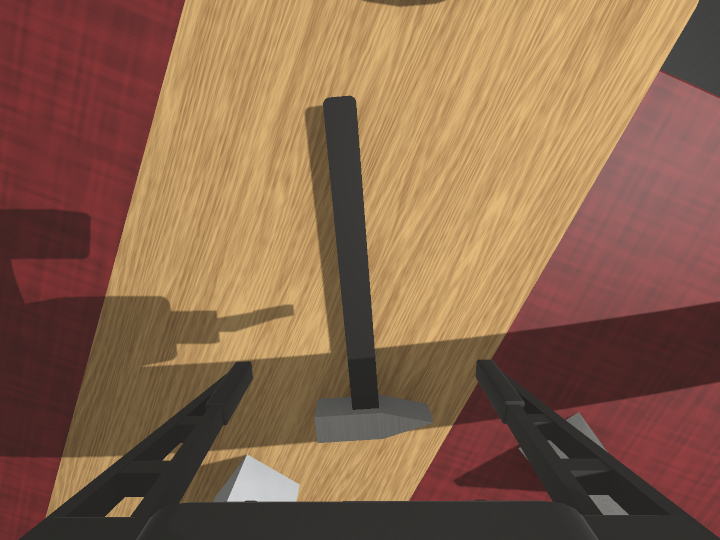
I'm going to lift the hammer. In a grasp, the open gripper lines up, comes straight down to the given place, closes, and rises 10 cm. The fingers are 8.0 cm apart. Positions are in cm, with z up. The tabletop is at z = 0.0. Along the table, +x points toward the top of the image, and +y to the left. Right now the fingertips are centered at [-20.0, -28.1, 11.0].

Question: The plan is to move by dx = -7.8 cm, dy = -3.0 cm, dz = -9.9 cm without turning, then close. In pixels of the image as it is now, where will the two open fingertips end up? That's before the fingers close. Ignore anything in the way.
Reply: [347, 397] and [463, 396]

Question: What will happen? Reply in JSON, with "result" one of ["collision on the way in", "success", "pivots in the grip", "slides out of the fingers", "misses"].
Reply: {"result": "success"}

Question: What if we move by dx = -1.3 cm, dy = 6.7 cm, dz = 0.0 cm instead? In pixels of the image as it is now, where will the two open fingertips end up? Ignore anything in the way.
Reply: [76, 402] and [291, 401]

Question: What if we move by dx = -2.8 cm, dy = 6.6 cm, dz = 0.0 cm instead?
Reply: [84, 435] and [294, 434]

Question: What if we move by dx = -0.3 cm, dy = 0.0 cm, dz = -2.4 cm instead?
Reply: [270, 346] and [457, 345]

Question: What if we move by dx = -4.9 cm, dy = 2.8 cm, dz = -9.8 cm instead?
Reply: [261, 360] and [380, 359]

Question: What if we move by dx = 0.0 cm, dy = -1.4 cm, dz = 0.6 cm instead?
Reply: [287, 379] and [522, 378]

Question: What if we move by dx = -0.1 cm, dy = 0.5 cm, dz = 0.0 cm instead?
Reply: [240, 372] and [462, 371]

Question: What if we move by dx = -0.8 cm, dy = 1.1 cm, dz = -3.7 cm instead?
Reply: [256, 344] and [426, 343]

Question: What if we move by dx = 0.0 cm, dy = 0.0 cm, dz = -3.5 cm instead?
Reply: [276, 330] and [450, 328]
